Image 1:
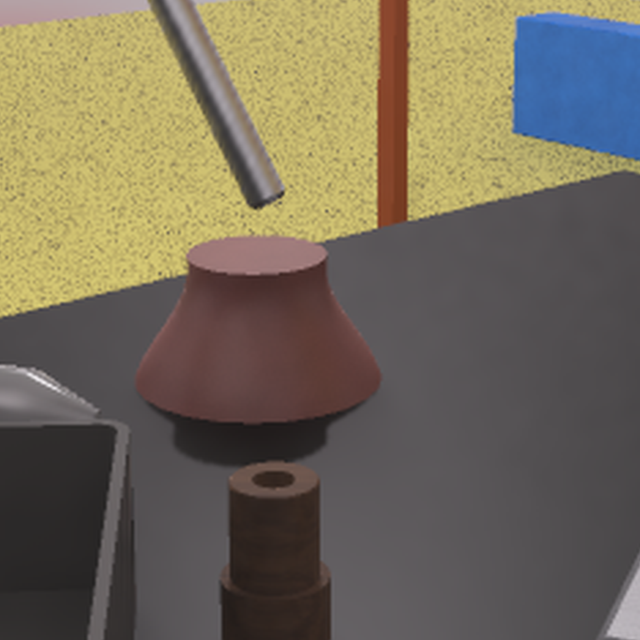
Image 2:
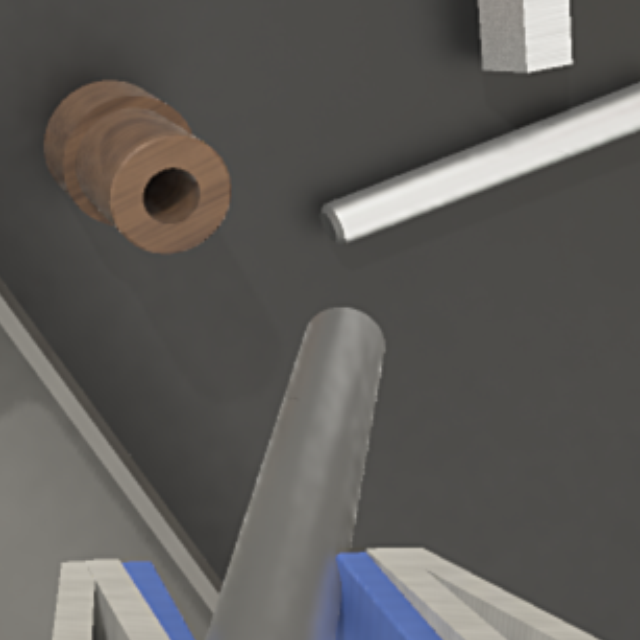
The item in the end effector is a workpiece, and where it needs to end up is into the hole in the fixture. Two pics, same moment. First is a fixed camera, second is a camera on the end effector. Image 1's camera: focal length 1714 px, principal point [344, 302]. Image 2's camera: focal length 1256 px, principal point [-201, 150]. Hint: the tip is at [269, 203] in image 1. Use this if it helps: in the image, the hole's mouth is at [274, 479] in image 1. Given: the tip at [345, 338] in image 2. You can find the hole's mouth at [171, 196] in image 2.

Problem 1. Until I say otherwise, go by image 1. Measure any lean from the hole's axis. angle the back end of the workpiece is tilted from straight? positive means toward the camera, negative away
-16°
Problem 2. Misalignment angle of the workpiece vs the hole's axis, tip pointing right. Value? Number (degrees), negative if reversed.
25
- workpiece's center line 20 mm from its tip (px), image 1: [223, 109]
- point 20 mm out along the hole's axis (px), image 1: [272, 386]
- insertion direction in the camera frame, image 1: [0.00, 0.95, 0.31]
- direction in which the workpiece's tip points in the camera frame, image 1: [0.44, 0.90, 0.05]
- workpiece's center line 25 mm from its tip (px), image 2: [319, 441]
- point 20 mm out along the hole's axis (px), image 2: [219, 235]
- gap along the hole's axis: 57 mm
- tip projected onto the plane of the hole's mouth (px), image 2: [171, 196]
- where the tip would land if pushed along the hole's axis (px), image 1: [273, 479]
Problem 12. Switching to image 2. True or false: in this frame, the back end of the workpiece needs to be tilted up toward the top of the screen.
True
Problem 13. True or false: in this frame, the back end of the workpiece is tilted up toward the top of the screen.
False
